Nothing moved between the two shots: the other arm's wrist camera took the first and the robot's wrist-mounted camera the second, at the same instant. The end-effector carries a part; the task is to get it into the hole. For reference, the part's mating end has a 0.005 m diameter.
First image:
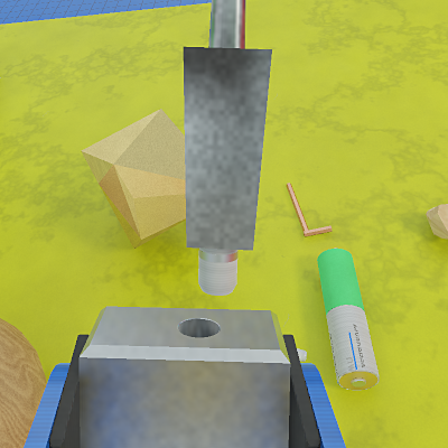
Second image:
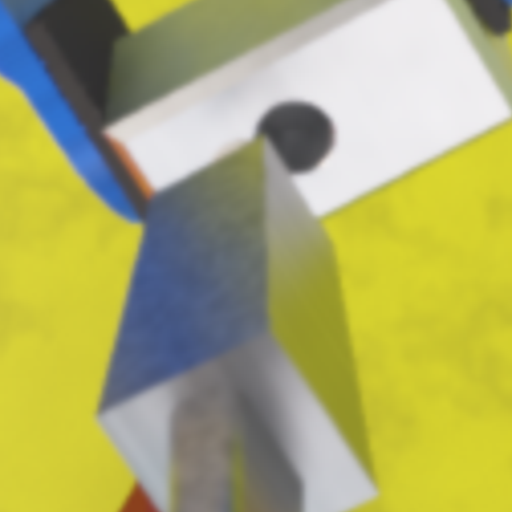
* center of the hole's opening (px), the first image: (198,327)
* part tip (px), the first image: (217,289)
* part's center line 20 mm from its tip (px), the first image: (222,137)
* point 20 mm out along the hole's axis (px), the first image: (200,182)
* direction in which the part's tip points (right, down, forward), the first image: [-0.03, 1.00, 0.08]
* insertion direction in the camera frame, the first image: [-0.01, 1.00, 0.07]
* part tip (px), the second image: (245,165)
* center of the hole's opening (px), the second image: (295,138)
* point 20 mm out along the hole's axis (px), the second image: (306,292)
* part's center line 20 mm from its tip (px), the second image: (240,335)
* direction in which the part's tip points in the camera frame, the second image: [0.00, -0.31, 0.95]
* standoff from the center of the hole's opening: 6.6 mm
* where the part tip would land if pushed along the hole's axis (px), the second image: (244,120)
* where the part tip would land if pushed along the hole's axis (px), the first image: (216,338)
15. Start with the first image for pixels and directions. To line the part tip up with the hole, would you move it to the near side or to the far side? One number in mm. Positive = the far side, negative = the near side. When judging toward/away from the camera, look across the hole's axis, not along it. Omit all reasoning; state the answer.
3.0
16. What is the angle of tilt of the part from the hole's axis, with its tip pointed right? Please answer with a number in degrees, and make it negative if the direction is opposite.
-1
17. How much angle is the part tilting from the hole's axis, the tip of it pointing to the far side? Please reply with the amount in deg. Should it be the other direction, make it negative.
0
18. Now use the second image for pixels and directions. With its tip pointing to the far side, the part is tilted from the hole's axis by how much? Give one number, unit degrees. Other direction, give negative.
0
